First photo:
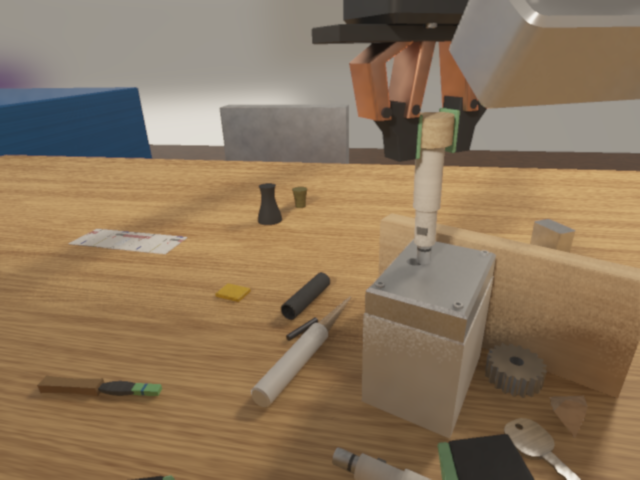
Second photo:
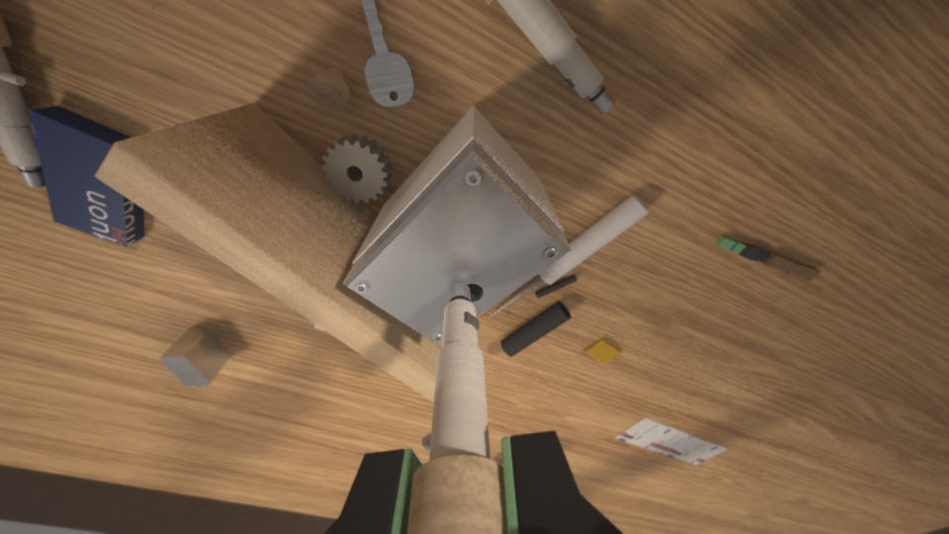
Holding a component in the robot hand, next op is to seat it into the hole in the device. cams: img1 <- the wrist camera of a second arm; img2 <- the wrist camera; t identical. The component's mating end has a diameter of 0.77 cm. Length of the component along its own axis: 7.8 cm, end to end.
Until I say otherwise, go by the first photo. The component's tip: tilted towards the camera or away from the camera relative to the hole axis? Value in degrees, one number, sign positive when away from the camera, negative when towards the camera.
+1.4
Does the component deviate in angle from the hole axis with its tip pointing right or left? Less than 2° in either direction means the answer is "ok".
ok
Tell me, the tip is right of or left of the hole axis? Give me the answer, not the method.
Right
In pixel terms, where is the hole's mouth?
(414, 261)
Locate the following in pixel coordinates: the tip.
(423, 261)
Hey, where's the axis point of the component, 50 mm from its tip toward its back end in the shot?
(428, 172)
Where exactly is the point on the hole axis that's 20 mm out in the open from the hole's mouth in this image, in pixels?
(417, 228)
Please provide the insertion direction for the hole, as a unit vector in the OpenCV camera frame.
[0.03, 0.91, 0.42]
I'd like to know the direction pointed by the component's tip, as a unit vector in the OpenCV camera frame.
[0.06, 0.90, 0.43]
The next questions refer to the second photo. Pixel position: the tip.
(460, 290)
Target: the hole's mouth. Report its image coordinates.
(471, 293)
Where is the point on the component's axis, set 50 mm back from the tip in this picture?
(460, 414)
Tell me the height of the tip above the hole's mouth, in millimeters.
0.3 mm
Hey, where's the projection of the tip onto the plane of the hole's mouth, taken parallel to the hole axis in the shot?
(460, 289)
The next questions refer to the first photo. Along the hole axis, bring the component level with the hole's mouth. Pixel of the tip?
(423, 261)
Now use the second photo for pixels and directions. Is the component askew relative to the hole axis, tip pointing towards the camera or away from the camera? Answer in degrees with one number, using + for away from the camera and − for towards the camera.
+0.6
